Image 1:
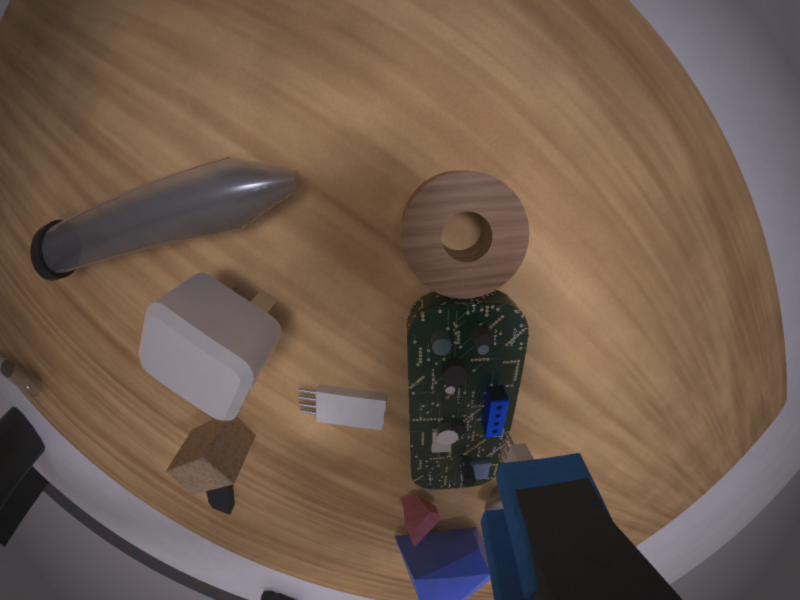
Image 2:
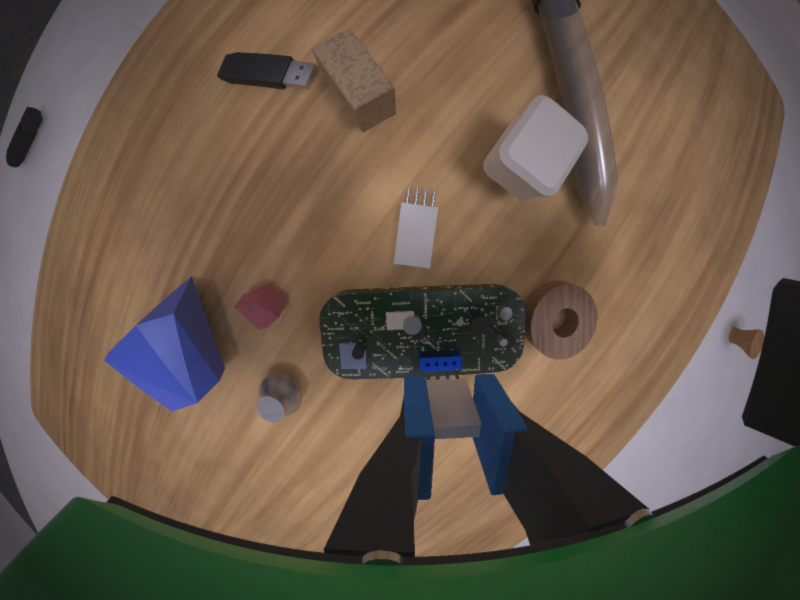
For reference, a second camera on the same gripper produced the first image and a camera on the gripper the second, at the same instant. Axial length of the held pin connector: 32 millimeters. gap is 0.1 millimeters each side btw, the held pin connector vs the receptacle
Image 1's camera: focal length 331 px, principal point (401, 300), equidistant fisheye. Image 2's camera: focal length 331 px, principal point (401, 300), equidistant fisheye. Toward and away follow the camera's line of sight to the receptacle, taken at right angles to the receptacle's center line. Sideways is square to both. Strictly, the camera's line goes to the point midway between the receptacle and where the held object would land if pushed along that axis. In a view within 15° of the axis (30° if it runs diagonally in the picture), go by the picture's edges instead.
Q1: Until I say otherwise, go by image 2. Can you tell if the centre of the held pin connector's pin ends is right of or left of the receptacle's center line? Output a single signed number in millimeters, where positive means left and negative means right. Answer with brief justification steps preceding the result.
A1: Leading end at (441, 374), receptacle at (441, 364)
Gap along the axis ≈ 9.9 mm
Pushed straight in, it lands at (438, 363)
Its miss has a component of 2.0 px left
Scale that way ≈ 2.56 px/mm
Offset = 2.0 / 2.56 = 0.8 mm
Answer: 0.8
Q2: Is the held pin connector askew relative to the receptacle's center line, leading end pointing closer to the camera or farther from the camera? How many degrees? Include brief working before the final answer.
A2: If it were straight, the held pin connector would be seen about 25° from end-on
It's seen about 32° from end-on
Its back end leans 32 - 25 = 7° farther from the camera, so its leading end points closer to the camera
Answer: 7 degrees closer
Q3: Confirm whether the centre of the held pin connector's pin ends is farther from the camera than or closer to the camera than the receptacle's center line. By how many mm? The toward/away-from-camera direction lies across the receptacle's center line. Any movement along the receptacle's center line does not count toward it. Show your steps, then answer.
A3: Image 2: leading end at (441, 374), receptacle at (441, 364)
Image 1: leading end at (503, 444), receptacle at (497, 420)
Let g be the gap along the axis, d the offset away from image 2's camera, and s the offset to the right in image 2
s ≈ -0.8 mm
In image 2 it looks 3.5 mm out along the axis: 0.4 g + 0.92 d + 0.01 s = 3.5
In image 1 it looks 7.7 mm out along the axis: 0.73 g + 0.07 d - 0.68 s = 7.7
Solving: g = 9.8 mm, d = -0.5 mm
Answer: 0.5 mm closer
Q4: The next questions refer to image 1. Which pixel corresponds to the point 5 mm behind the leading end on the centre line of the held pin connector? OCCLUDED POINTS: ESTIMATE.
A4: (509, 456)
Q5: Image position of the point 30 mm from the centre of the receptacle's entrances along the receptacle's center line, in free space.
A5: (521, 496)
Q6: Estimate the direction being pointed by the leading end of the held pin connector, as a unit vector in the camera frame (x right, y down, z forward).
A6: [-0.12, -0.38, 0.92]
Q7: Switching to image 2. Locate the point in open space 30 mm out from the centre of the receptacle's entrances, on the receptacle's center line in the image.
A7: (452, 401)
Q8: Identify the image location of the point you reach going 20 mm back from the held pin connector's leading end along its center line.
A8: (449, 407)
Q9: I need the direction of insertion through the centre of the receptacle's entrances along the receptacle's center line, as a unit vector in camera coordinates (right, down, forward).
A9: [0.00, -0.20, 0.98]
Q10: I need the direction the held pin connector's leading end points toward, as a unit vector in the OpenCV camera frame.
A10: [-0.01, -0.32, 0.95]
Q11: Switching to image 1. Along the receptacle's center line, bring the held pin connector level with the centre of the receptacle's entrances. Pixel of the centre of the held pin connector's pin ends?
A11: (496, 422)
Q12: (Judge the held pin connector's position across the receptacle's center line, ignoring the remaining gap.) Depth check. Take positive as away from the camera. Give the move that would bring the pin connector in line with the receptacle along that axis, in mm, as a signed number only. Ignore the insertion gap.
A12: -0.7
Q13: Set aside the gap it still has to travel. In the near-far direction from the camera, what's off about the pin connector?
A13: It's too far from the camera.
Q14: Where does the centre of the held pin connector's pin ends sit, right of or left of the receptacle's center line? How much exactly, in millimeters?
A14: 0.6 mm left
